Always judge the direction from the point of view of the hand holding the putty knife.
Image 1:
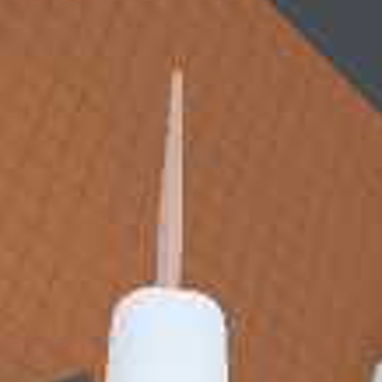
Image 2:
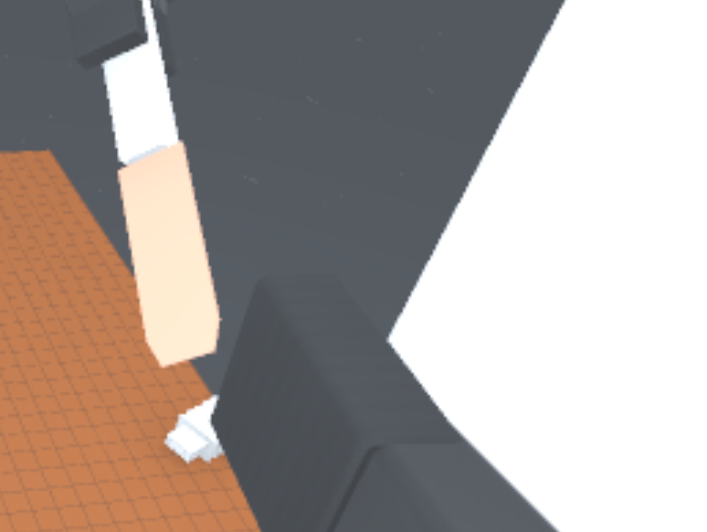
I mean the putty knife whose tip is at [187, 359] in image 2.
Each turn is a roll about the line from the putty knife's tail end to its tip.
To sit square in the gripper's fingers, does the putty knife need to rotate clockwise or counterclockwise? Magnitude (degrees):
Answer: Counterclockwise, 5.6°

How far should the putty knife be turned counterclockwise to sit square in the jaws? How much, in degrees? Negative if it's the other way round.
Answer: 5.6
